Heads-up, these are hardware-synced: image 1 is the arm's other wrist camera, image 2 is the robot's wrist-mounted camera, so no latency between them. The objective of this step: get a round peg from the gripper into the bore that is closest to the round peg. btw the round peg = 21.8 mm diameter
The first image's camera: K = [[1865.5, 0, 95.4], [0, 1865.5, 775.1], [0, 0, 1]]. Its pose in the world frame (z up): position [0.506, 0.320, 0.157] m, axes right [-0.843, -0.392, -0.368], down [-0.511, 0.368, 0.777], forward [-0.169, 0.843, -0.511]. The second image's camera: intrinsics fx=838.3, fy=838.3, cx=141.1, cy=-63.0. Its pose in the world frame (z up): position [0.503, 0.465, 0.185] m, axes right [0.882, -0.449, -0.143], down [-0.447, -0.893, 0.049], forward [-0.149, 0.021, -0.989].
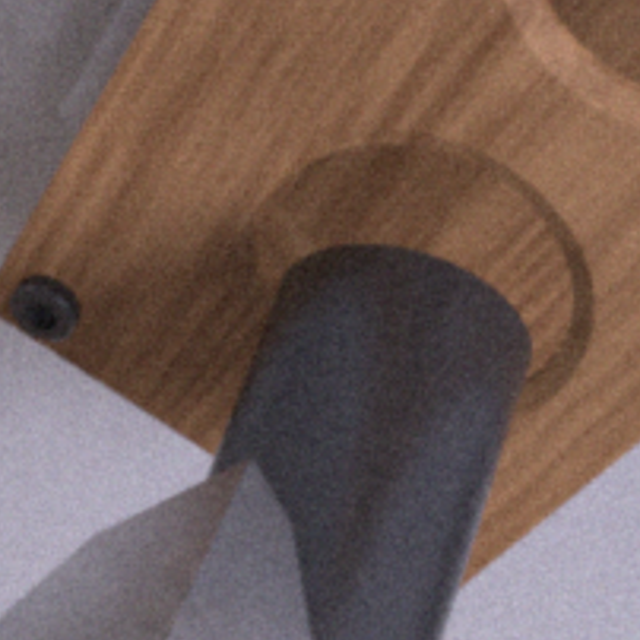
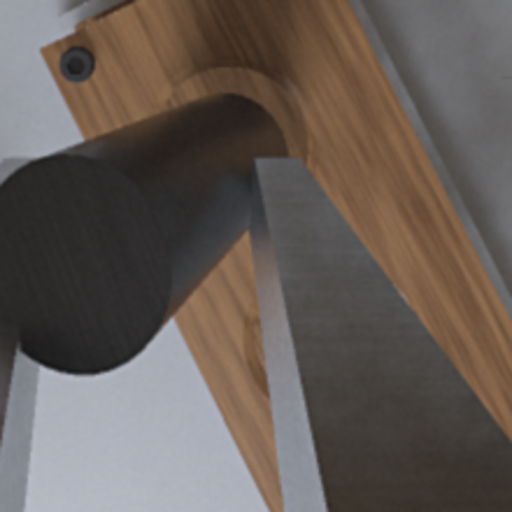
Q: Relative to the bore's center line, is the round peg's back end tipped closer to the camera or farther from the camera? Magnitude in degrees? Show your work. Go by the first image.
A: If it were straight, the round peg would be seen about 43° from end-on
It's seen about 57° from end-on
Its back end leans 57 - 43 = 14° farther from the camera, so its leading end points closer to the camera
So: 14 degrees farther
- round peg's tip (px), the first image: (401,329)
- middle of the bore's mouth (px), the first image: (405,292)
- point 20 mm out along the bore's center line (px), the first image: (334,455)
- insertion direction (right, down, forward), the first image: [0.37, -0.78, 0.51]
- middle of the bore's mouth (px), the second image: (230,143)
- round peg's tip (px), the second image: (226,155)
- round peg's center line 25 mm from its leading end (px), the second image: (185,183)
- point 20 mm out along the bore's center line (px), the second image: (226,181)
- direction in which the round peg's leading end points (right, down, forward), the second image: [0.34, 0.08, 0.94]
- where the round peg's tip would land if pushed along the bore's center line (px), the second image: (227,147)
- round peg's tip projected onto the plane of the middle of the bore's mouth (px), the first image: (416,294)
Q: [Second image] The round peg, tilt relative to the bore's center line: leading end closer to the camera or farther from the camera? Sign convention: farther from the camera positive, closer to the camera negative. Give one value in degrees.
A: 6
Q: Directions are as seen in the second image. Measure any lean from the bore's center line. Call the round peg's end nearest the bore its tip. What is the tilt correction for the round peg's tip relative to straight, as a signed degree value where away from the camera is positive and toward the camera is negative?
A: -6°
